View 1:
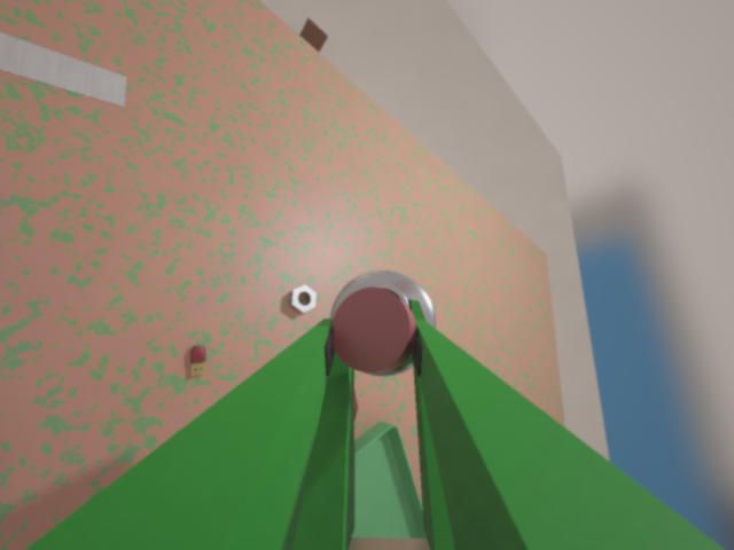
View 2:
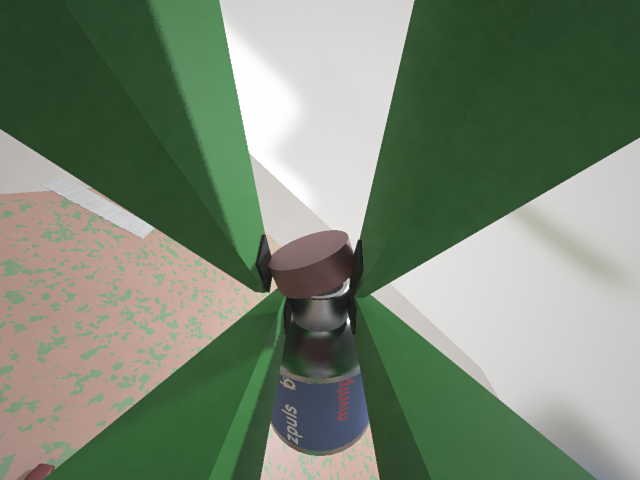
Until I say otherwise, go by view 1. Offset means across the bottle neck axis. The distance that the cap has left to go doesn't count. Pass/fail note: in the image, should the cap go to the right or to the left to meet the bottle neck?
To the right
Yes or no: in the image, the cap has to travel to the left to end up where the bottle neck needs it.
No
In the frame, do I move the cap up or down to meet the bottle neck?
up
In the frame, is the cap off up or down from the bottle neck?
down
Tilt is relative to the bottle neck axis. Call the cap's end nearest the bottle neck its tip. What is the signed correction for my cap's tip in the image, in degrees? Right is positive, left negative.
-18°
